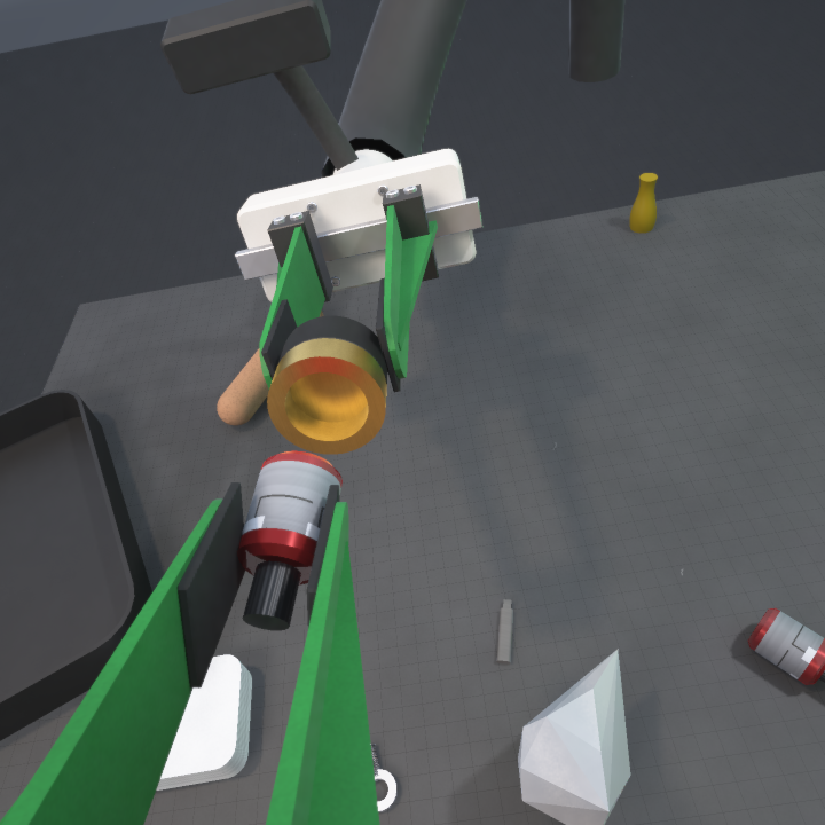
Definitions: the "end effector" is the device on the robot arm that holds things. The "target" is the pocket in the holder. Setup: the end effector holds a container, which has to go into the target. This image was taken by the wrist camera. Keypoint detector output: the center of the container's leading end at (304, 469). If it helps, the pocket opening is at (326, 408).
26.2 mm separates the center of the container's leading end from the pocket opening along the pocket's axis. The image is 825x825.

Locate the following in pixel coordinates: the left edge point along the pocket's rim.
(285, 399)
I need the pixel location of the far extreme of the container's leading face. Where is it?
(301, 484)
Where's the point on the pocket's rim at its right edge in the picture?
(367, 416)
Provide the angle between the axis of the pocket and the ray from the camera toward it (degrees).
34.8°
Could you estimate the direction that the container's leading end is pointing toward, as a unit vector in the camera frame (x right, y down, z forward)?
[0.10, -0.78, 0.61]
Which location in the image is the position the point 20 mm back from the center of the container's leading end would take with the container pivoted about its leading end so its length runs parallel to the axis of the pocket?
(292, 525)
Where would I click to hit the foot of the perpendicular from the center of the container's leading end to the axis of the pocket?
(315, 465)
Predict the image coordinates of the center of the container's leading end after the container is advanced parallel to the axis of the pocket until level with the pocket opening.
(316, 411)
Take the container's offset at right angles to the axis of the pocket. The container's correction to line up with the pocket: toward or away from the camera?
Toward
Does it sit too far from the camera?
Yes.
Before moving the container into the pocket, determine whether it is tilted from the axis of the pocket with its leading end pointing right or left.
right
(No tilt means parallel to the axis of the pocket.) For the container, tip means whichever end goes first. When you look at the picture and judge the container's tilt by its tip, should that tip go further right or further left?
The tip should go further left.
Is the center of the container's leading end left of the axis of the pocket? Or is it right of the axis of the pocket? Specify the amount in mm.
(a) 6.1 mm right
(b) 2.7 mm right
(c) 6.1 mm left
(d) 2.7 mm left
d
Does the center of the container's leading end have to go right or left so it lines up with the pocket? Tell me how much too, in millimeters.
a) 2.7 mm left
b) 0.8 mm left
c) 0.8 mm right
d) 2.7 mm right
d
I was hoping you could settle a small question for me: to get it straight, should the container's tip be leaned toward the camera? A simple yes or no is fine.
No
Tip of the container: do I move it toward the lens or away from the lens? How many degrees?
Away from the lens, 19.2°
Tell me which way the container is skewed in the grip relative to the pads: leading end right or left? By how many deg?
right, 5.7°
